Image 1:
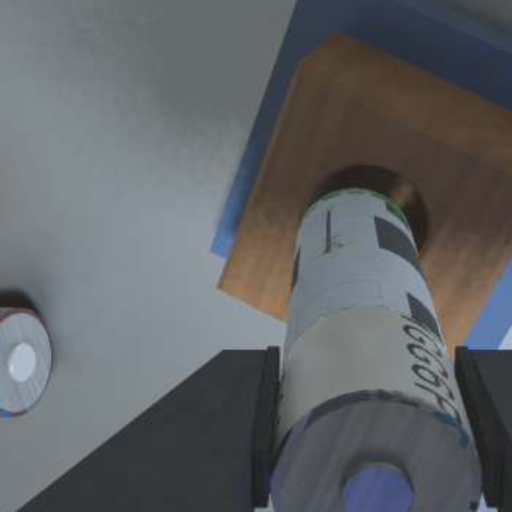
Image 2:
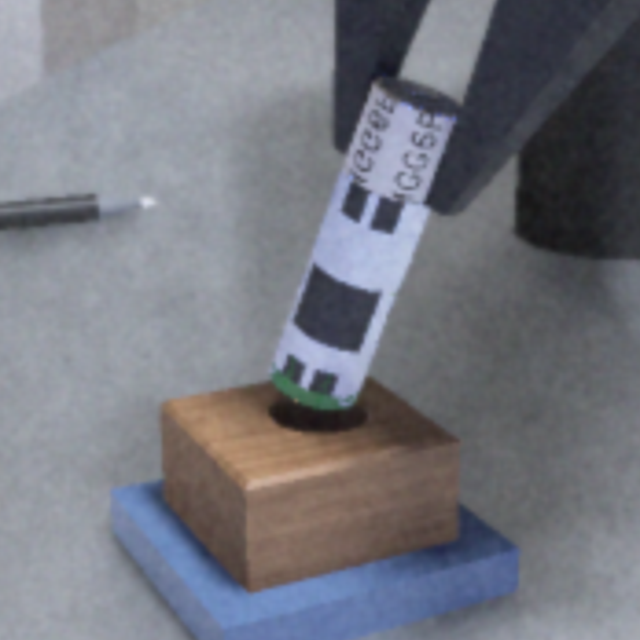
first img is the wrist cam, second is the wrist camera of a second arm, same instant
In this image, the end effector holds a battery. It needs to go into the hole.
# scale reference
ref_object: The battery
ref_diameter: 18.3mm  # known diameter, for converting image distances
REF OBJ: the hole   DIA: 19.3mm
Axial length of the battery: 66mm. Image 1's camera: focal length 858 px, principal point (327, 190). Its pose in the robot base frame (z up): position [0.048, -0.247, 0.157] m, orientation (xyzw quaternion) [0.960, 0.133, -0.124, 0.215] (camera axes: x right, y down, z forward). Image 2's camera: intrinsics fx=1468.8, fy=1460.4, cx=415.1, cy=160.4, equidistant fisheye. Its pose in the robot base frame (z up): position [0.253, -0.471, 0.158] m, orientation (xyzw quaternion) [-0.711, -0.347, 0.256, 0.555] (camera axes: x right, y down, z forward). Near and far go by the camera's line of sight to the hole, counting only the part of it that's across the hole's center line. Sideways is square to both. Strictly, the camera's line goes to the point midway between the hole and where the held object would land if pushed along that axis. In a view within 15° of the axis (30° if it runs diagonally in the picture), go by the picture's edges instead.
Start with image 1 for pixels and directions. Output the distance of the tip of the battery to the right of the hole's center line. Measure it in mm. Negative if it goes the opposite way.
-0.3
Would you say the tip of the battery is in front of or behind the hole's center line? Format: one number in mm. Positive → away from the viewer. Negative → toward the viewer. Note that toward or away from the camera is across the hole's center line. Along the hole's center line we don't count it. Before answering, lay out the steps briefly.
Image 1: tip at (353, 243), hole at (369, 221)
Image 2: tip at (312, 386), hole at (319, 412)
Let g be the gap along the axis, d the offset away from image 1's camera, and s the offset to the right in image 1
s ≈ -0.3 mm
In image 1 it looks 4.1 mm out along the axis: 0.48 g + 0.88 d = 4.1
In image 2 it looks 5.2 mm out along the axis: 0.91 g - 0.14 d - 0.39 s = 5.2
Solving: g = 5.8 mm, d = 1.5 mm
Answer: 1.5
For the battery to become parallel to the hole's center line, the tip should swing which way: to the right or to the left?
Right
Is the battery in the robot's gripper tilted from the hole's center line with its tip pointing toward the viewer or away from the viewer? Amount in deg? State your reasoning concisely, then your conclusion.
Tip at (353, 243)
50 mm back along its center line: (368, 400)
If it were straight, that would be at (229, 445)
The difference has a component of 94.3 px toward the viewer
At about 7.25 px/mm, that's 94.3 / 7.25 = 13.0 mm
Its rear end leans asin(13.0 / 50) = 15° that way, so its tip points away from the viewer
Answer: 15° away
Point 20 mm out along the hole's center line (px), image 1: (333, 279)
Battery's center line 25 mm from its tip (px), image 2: (352, 280)
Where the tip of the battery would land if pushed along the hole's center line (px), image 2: (312, 412)
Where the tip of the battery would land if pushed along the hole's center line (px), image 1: (363, 227)
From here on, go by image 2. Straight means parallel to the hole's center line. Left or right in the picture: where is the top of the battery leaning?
Right
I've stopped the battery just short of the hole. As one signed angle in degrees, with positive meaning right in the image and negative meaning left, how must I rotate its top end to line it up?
-18°
